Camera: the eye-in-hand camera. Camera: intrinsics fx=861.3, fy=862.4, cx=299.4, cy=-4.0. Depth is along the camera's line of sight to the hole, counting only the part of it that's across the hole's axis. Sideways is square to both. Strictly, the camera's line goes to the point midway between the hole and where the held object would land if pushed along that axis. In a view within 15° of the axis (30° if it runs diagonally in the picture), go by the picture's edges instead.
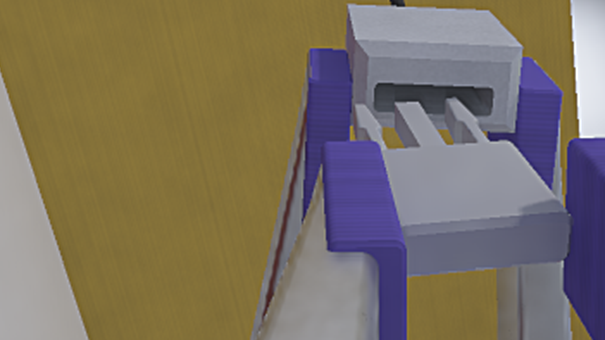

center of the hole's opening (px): (433, 99)
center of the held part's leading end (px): (405, 113)
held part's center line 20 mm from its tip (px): (437, 166)
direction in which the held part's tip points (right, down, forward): [-0.14, -0.29, 0.95]
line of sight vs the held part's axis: 29.0°
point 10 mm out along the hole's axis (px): (441, 118)
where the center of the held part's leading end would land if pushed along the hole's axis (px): (404, 110)
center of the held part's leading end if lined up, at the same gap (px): (435, 103)
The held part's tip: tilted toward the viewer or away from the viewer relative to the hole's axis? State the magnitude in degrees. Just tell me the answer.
toward, 8.3°
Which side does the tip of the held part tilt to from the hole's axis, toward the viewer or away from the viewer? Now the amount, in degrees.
toward, 8.3°
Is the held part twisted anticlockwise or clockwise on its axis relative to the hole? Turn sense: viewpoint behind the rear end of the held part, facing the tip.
anticlockwise
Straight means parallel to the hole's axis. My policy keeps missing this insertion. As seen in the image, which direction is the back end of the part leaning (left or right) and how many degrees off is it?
Right, 5.7 degrees
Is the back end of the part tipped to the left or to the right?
right
